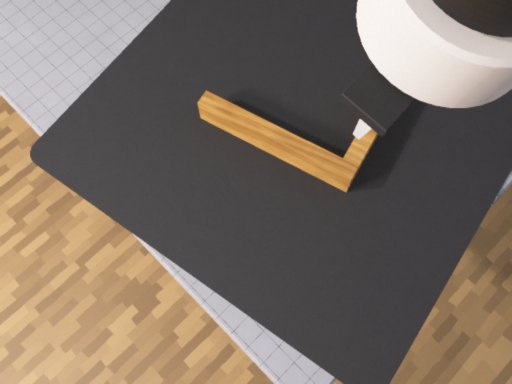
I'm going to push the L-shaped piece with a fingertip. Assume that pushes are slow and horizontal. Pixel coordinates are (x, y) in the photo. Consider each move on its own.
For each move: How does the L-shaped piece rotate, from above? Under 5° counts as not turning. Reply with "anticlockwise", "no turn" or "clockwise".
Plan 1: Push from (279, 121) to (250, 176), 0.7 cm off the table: anticlockwise
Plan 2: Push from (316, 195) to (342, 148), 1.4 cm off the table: anticlockwise
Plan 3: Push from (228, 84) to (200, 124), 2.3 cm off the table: anticlockwise
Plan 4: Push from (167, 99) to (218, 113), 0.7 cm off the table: no turn
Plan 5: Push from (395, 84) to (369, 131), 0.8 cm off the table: clockwise
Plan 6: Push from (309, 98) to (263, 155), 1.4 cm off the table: anticlockwise
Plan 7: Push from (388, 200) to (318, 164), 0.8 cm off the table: clockwise
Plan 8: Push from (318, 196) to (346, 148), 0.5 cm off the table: anticlockwise
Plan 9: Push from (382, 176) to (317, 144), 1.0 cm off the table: no turn
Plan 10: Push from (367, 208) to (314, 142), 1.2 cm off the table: no turn
